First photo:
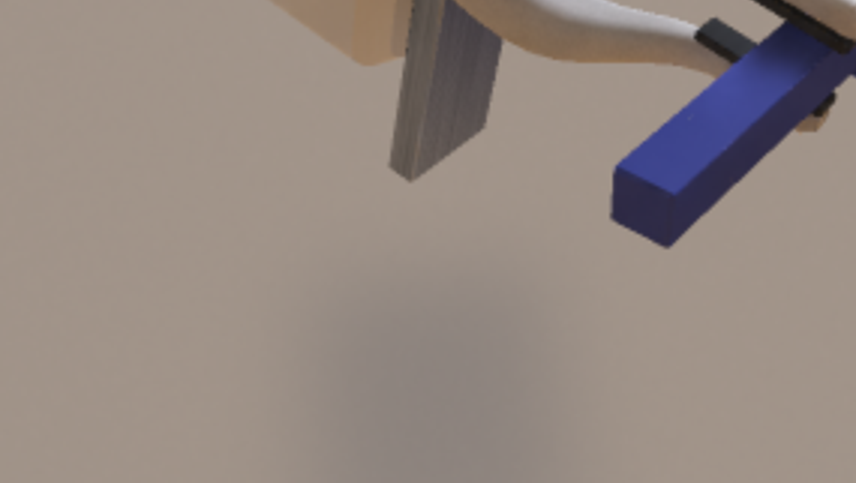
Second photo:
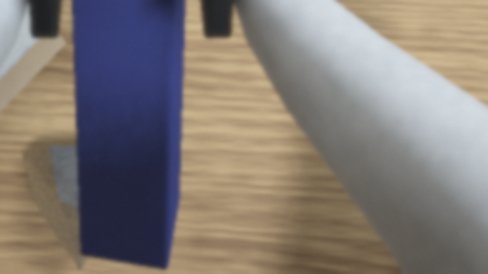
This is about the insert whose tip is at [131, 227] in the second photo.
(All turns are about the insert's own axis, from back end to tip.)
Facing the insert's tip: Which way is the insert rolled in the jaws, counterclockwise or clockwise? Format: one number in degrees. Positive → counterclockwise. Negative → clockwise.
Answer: 11
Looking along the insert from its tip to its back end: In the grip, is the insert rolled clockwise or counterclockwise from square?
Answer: counterclockwise
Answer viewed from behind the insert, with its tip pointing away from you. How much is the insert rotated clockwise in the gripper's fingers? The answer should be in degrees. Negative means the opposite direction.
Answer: 11
